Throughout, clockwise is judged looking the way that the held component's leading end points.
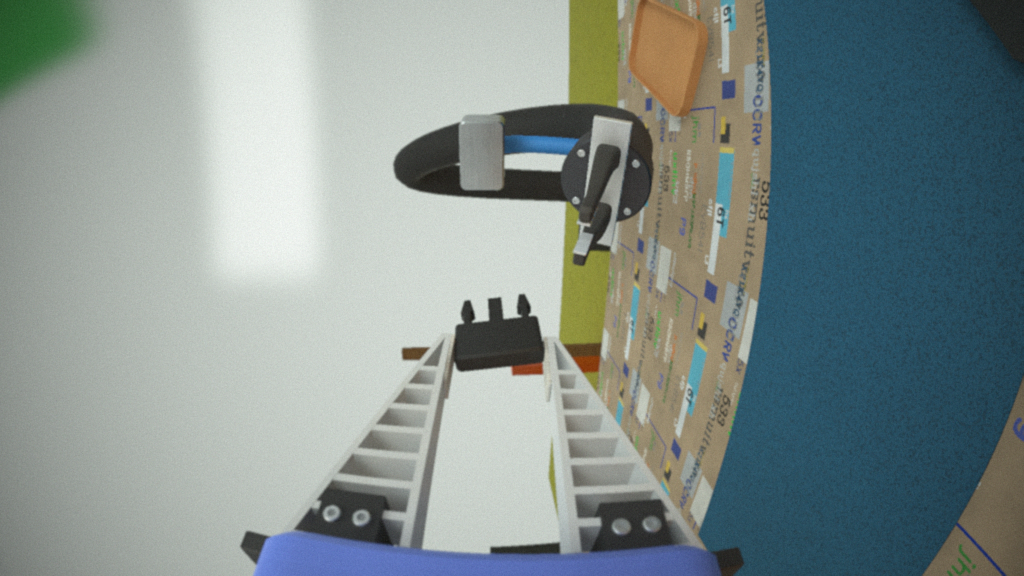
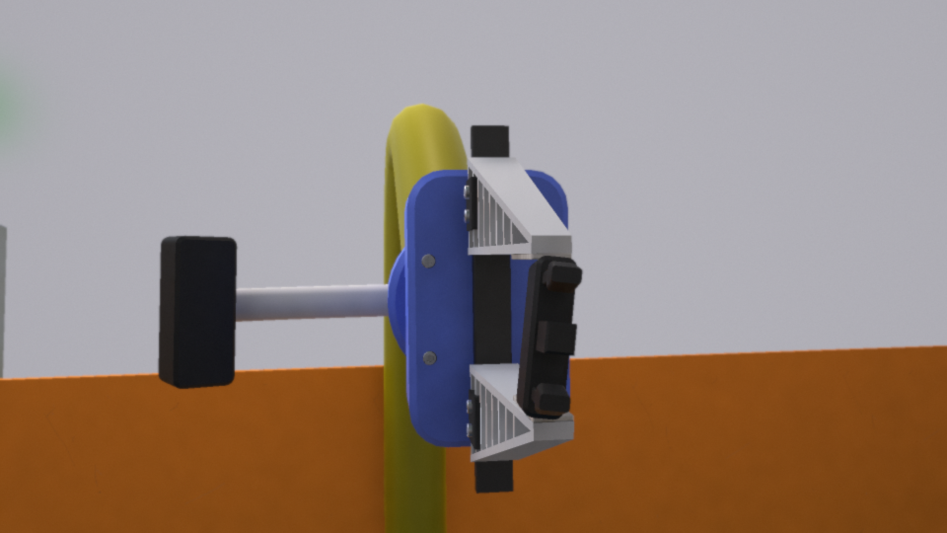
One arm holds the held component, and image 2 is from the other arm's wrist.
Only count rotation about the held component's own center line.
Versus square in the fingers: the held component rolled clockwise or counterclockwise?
Counterclockwise
